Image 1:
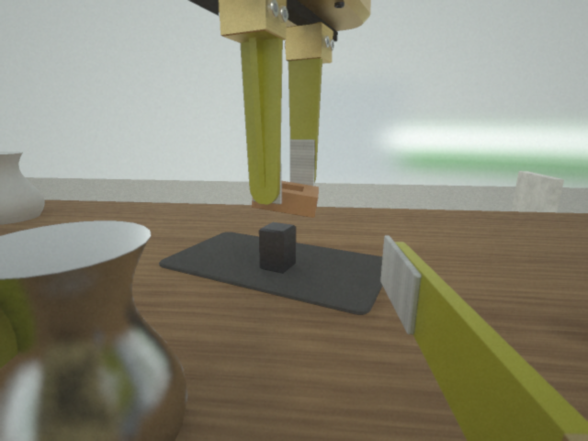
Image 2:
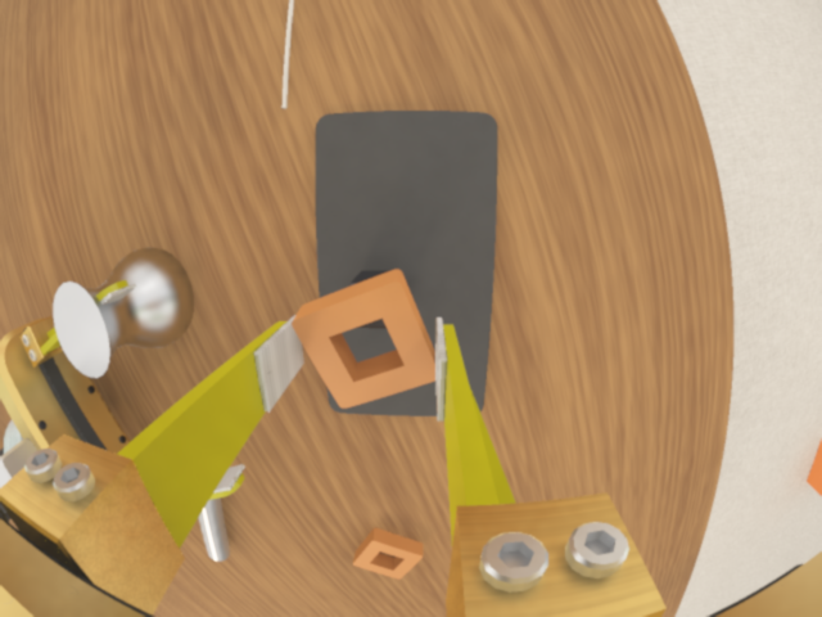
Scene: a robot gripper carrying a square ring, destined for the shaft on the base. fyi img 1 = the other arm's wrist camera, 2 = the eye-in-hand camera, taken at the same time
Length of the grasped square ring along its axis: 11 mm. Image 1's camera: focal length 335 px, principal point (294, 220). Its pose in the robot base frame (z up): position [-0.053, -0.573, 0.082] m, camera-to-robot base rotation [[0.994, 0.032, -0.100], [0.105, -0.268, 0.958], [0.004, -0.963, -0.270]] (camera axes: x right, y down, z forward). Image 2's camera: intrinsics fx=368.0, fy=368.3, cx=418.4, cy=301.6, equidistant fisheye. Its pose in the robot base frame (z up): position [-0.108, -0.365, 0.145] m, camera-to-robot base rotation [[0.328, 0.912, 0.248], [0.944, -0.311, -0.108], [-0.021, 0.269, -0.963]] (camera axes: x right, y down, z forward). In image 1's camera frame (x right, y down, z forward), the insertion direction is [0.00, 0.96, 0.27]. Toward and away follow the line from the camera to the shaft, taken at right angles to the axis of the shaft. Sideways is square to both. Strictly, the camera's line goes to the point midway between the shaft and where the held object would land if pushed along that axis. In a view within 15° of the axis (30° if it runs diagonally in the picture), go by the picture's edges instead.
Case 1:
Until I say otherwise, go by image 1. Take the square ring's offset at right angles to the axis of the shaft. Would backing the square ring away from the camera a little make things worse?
No
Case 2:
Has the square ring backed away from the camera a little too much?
No
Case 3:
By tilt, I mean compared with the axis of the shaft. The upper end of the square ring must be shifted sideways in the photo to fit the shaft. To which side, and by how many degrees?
Left, 8°
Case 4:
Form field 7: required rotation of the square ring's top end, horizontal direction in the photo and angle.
Left, 8°
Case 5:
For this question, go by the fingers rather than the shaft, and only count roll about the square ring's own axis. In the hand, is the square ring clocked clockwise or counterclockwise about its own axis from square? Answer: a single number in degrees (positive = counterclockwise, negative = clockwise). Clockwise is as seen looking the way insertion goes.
21
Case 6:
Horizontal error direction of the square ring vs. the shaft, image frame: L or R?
R
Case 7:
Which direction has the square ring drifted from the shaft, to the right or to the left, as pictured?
It has drifted to the right.
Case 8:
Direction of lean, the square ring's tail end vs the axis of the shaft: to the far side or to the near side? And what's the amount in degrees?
Near side, 1°
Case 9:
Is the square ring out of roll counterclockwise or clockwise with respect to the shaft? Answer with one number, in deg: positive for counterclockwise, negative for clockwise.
21
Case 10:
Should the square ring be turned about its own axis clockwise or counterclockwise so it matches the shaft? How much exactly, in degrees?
Clockwise, 21°
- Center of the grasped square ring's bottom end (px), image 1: (285, 205)
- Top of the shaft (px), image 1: (277, 226)
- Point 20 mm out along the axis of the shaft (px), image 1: (277, 191)
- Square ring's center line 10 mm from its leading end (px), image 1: (288, 188)
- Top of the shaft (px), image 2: (372, 307)
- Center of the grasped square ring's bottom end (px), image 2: (370, 333)
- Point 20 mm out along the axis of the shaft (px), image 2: (363, 327)
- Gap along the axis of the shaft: 12 mm
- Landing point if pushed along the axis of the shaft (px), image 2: (375, 320)
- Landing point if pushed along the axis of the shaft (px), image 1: (285, 227)
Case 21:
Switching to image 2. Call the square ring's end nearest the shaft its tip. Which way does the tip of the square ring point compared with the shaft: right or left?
Left
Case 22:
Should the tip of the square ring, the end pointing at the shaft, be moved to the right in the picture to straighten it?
Yes
